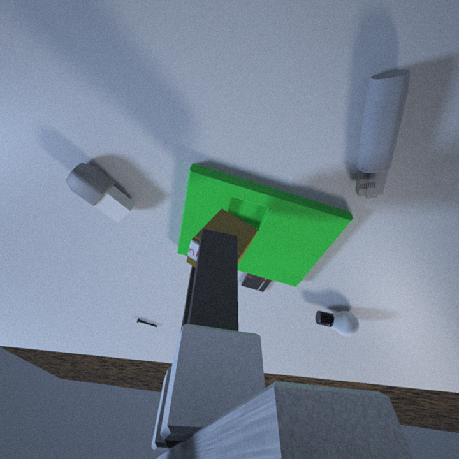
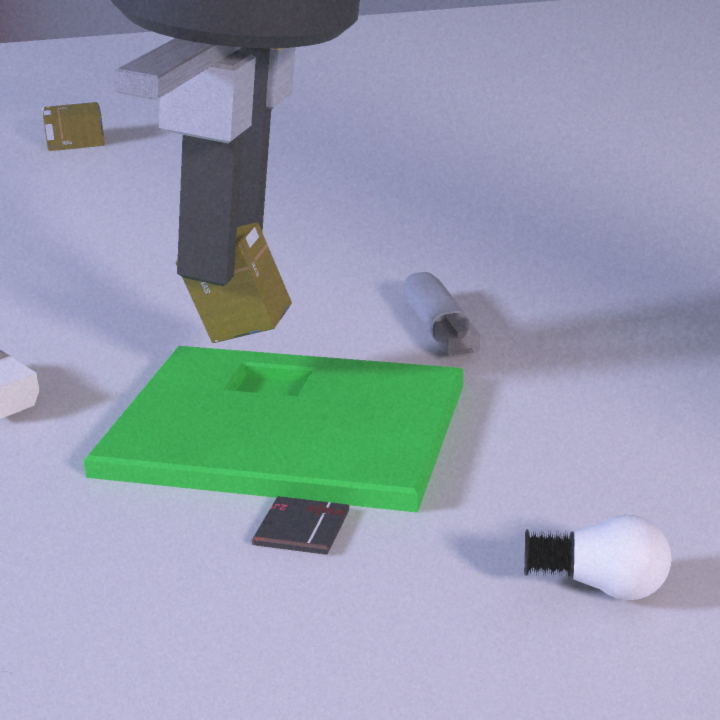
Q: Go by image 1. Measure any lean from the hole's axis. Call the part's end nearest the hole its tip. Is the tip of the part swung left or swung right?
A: It's swung right.

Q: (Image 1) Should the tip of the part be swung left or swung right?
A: It should be swung left.

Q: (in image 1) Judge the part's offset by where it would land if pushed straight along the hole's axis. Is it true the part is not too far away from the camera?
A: Yes

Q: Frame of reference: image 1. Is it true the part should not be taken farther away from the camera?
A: No

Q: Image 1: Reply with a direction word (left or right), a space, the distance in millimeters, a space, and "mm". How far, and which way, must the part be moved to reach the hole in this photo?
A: right 4.7 mm

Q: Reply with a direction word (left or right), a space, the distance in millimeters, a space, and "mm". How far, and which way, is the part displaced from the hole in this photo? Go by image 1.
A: left 4.7 mm
